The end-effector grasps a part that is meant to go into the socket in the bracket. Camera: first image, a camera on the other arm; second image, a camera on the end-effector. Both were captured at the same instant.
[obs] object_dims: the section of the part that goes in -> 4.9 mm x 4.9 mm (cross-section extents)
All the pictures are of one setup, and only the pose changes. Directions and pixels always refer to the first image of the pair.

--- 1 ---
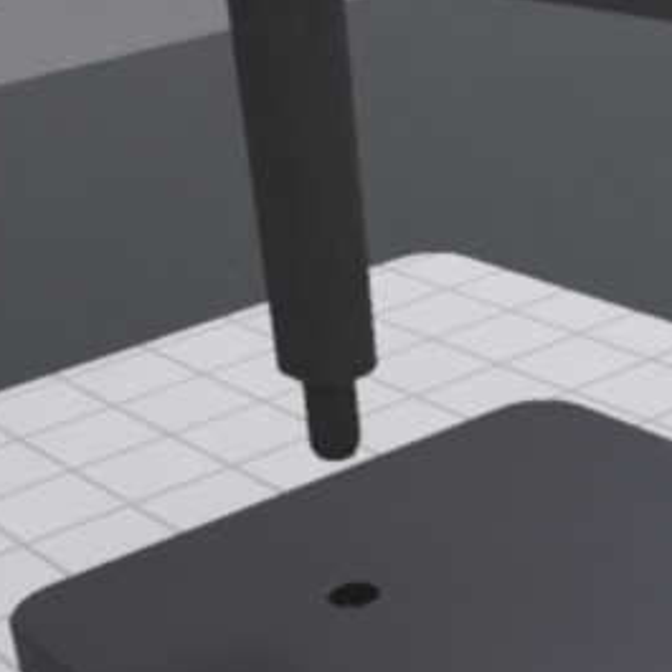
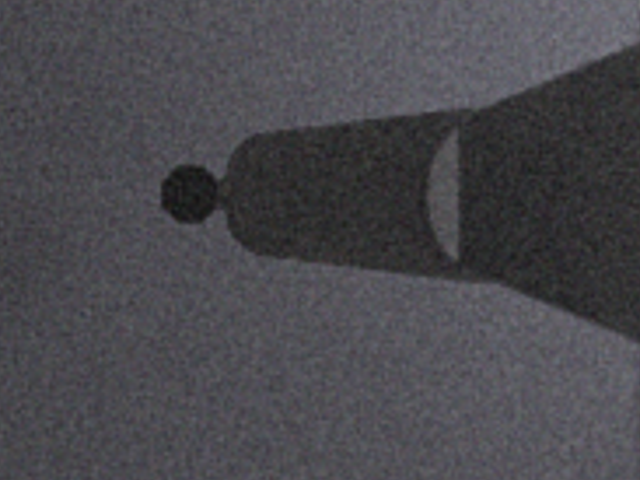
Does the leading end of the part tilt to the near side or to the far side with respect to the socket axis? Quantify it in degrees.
0°

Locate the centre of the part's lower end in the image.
[337, 453]

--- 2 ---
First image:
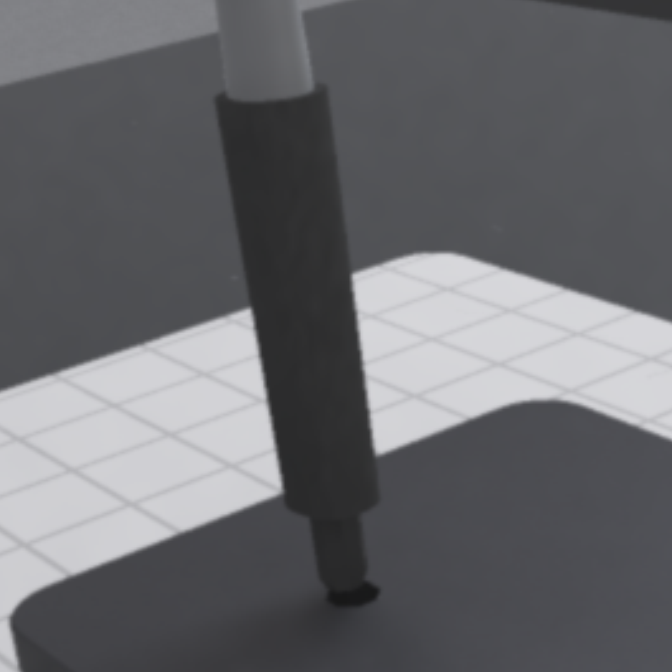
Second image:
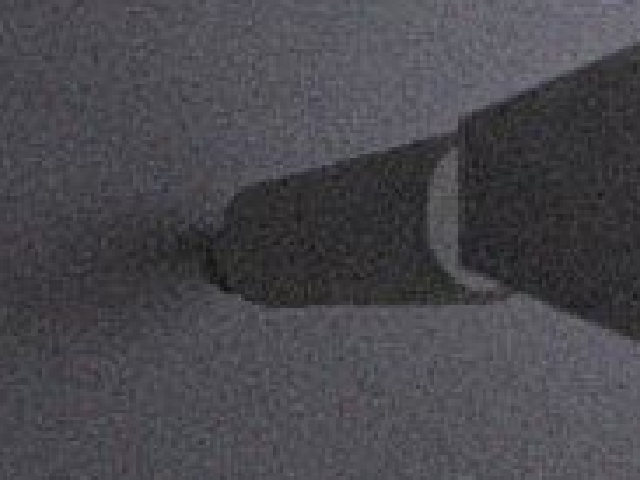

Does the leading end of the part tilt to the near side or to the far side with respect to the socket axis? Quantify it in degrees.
4° to the near side

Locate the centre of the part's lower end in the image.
[345, 583]

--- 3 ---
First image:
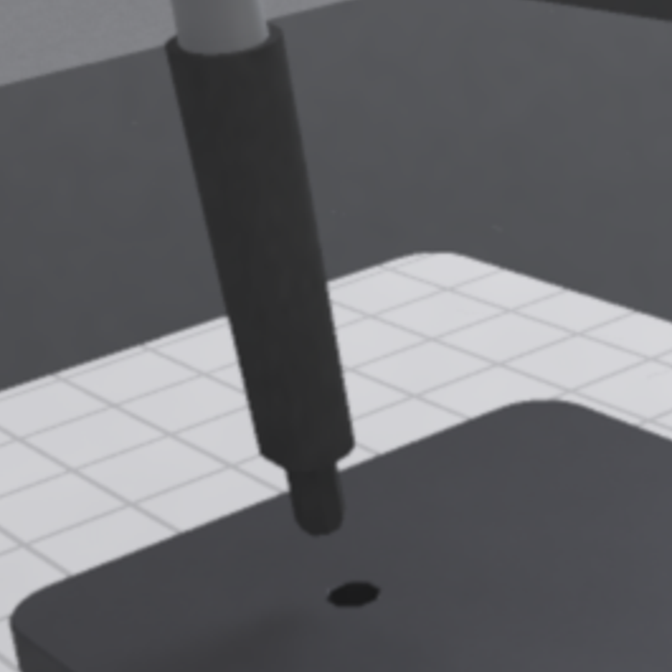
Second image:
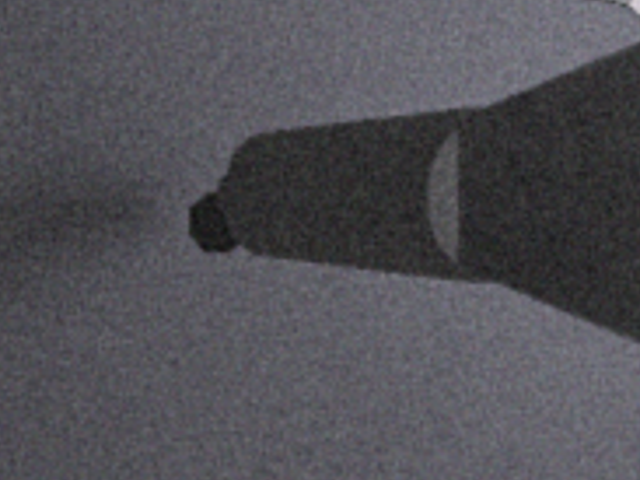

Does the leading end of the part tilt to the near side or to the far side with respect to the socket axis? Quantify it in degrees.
5° to the far side

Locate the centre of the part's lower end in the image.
[322, 525]

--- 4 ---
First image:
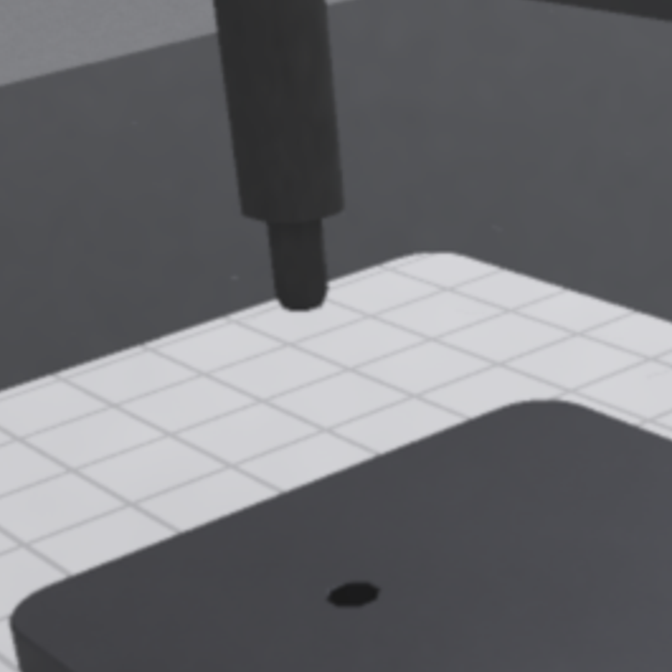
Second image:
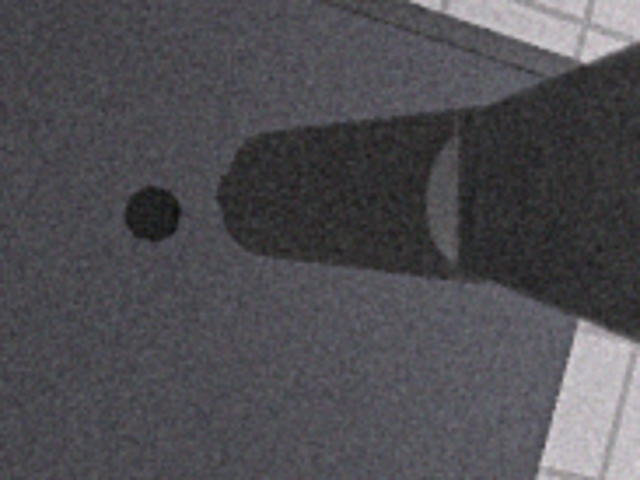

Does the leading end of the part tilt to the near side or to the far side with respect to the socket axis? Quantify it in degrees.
4° to the near side

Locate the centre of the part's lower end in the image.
[303, 306]
